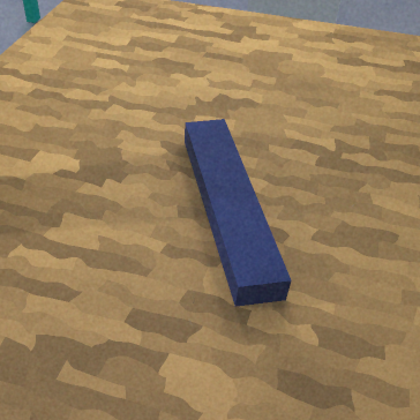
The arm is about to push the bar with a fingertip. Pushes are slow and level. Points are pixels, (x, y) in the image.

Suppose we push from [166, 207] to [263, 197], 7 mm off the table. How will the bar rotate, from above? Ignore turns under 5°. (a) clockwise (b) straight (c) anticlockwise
a
